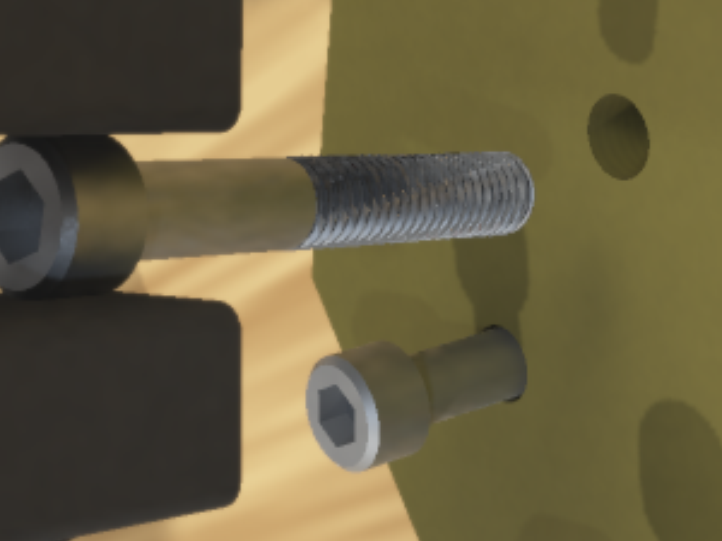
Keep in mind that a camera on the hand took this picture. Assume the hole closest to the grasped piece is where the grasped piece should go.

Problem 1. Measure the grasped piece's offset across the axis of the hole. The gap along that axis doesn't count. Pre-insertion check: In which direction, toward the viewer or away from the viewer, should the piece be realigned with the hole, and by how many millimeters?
Away from the viewer, 0.9 mm
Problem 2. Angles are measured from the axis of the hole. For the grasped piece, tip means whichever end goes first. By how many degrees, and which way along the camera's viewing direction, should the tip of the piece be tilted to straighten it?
13° toward the camera
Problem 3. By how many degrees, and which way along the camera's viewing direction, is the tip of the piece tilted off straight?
13° away from the camera
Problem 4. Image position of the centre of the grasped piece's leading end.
(504, 193)
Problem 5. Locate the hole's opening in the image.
(618, 137)
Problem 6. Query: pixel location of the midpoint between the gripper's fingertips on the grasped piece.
(149, 212)
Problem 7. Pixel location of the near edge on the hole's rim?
(647, 129)
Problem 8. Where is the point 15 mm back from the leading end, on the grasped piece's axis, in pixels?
(279, 204)
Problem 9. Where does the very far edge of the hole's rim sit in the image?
(589, 144)
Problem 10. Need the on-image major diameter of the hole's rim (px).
88
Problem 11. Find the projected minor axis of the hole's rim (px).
60
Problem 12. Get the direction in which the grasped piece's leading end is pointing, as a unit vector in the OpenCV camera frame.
[0.66, 0.00, 0.75]
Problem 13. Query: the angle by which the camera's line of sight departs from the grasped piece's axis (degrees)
38
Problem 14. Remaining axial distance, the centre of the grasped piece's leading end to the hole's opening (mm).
8.7 mm
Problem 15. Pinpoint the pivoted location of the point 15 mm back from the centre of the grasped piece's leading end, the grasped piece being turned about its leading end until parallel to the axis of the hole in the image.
(239, 259)
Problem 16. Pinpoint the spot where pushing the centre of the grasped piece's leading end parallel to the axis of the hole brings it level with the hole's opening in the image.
(636, 160)
